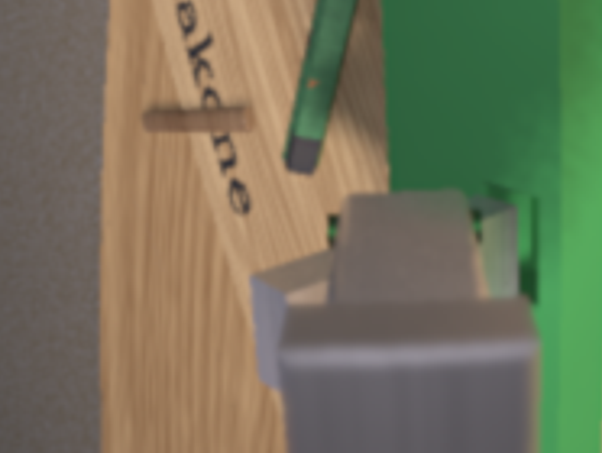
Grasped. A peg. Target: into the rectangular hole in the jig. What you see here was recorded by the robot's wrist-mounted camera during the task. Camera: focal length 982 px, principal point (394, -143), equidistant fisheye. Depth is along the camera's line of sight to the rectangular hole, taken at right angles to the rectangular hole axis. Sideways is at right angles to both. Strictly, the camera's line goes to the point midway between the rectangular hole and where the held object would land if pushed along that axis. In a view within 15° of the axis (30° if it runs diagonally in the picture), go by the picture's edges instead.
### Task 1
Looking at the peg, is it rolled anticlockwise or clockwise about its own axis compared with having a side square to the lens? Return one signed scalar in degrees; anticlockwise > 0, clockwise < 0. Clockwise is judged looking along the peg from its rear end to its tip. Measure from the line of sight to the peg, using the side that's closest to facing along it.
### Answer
-32
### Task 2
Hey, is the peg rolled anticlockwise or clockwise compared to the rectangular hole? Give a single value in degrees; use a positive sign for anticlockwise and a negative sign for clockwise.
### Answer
-1
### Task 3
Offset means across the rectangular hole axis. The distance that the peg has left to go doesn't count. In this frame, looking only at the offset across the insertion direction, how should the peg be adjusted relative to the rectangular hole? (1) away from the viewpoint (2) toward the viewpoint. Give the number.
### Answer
2
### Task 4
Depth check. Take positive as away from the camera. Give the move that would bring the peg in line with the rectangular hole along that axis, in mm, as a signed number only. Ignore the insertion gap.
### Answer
-1.8
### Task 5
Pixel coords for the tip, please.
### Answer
(497, 247)
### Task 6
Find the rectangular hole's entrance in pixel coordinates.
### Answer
(509, 246)
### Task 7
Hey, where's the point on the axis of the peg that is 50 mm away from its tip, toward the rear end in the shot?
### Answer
(285, 334)
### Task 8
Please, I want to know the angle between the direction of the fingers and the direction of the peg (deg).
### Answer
48°
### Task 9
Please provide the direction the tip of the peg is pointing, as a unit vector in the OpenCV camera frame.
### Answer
[0.74, -0.03, 0.67]
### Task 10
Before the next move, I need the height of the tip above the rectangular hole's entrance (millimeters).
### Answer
1.4 mm
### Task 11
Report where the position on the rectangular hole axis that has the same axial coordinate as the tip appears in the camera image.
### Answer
(505, 249)
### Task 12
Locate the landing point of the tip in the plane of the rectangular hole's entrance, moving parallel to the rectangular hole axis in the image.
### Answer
(502, 245)
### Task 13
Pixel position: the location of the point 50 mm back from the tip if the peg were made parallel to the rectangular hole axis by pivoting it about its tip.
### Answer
(285, 332)
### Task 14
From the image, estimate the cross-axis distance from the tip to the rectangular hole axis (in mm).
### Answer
2.0 mm
